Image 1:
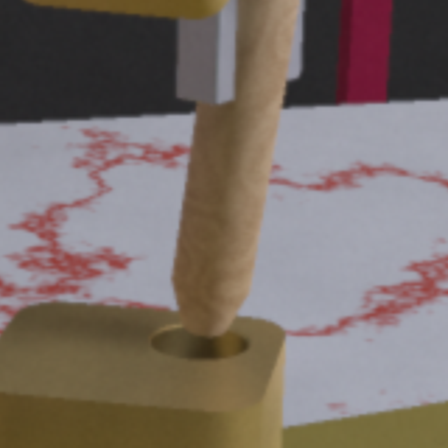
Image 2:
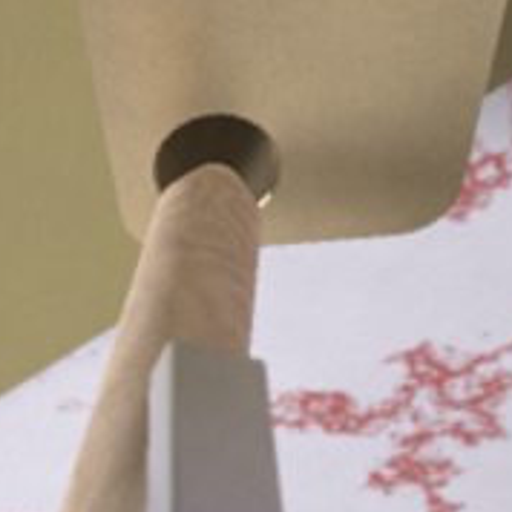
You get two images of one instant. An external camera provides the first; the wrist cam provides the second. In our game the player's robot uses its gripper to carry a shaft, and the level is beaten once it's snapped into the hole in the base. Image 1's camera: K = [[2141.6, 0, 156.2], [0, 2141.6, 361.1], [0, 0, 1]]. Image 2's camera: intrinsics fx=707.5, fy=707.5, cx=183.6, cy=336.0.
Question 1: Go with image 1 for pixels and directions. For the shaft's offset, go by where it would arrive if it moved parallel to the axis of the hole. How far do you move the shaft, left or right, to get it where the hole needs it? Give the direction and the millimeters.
0.8 mm left
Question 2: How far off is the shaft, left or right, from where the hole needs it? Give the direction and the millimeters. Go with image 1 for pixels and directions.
0.8 mm right
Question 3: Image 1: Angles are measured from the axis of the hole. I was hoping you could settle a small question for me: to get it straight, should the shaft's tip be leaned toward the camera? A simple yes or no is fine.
Yes
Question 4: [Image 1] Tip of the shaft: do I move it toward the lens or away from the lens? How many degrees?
Toward the lens, 9°
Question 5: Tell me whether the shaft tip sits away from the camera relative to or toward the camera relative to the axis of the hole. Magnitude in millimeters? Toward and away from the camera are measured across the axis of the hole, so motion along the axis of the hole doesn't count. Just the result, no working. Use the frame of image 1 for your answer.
away, 1.4 mm
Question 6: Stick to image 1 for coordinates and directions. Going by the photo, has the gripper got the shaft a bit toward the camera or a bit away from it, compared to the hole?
A bit away from the camera, 1.4 mm.
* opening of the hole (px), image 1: (199, 341)
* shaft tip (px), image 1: (204, 325)
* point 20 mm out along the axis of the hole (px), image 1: (202, 245)
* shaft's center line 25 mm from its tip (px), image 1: (222, 213)
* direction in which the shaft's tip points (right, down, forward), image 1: [-0.13, 0.85, 0.51]
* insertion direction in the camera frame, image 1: [-0.02, 0.93, 0.37]
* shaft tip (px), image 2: (214, 190)
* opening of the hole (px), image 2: (217, 171)
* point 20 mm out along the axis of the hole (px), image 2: (223, 256)
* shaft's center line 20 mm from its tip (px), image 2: (200, 263)
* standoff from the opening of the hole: 2.9 mm
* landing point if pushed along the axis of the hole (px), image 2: (214, 179)
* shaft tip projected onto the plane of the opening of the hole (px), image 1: (203, 338)
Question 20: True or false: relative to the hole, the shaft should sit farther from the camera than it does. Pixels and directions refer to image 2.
False
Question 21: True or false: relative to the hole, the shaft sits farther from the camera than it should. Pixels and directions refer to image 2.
True
